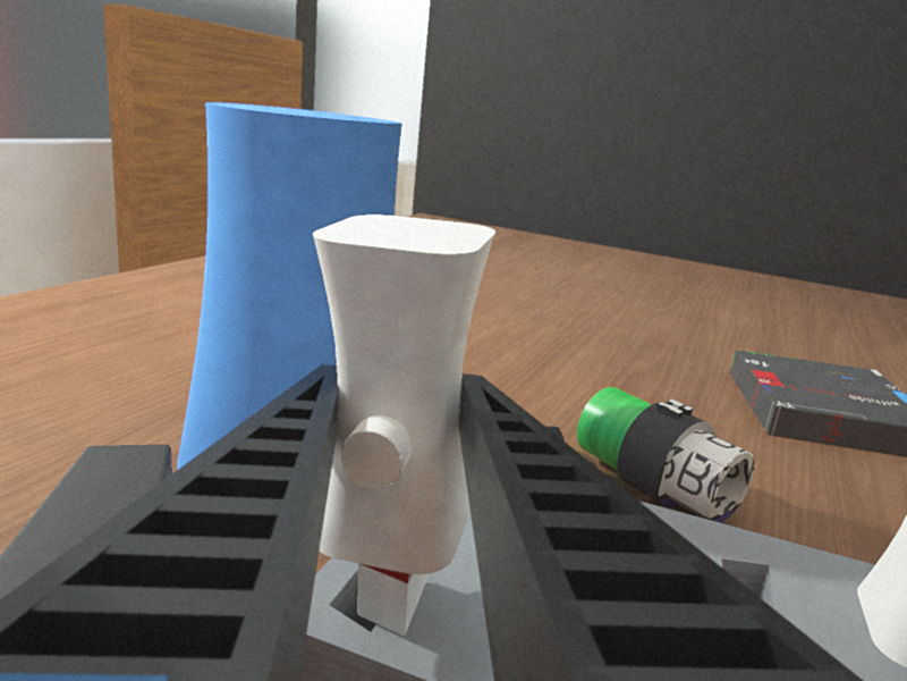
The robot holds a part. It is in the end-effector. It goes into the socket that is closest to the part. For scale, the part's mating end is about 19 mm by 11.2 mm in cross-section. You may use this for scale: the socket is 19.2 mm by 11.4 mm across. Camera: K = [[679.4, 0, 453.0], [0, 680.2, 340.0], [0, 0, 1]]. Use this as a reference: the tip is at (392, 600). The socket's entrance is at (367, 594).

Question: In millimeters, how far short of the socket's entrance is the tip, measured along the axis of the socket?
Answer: 0 mm

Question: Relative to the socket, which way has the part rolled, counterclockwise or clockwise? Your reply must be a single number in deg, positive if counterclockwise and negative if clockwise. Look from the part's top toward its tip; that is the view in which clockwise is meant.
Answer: 8

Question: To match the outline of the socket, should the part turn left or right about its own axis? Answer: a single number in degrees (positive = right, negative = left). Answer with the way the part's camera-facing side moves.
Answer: -8

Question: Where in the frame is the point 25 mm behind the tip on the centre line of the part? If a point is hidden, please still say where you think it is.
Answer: (396, 499)

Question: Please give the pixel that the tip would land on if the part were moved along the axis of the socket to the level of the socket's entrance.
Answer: (392, 602)

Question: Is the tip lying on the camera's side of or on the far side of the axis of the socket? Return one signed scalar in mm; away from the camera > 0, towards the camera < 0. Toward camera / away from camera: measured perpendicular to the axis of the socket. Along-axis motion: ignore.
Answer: -2

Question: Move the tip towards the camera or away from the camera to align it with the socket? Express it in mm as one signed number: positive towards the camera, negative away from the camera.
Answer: -2

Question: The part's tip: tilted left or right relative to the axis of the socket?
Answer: right

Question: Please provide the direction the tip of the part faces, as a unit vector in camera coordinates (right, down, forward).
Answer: [-0.07, 0.94, 0.33]

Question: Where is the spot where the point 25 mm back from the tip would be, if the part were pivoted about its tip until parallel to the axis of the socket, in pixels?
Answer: (401, 499)

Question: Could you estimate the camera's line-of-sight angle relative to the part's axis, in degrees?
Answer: 50
